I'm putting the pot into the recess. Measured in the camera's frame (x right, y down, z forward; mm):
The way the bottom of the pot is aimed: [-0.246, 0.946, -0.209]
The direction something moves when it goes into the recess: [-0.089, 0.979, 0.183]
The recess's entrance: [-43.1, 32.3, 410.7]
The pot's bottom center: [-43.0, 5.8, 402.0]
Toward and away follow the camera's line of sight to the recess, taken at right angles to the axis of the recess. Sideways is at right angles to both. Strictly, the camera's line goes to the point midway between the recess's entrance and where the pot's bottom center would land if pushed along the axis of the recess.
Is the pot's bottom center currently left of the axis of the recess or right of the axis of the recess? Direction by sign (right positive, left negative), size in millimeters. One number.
-2.7
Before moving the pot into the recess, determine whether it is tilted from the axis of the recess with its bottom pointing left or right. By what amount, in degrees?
left, 11°
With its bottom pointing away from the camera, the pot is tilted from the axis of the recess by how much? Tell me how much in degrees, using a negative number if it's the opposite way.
-22
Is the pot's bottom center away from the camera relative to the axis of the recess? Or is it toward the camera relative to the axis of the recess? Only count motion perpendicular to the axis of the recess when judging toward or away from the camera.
toward
